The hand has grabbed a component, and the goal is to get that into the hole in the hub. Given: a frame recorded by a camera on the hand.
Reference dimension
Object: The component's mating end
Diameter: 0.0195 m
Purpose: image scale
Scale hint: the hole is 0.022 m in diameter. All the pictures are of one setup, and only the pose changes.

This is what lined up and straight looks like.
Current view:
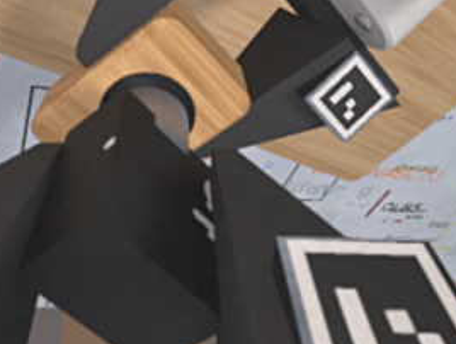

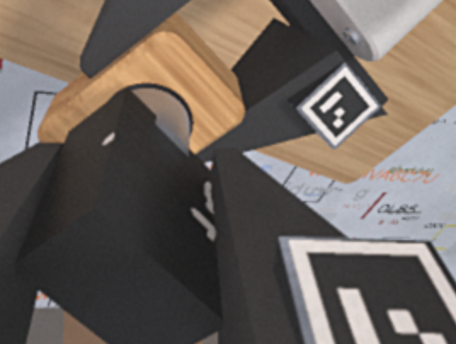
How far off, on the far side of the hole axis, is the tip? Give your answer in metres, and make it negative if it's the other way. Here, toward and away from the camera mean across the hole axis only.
-0.005
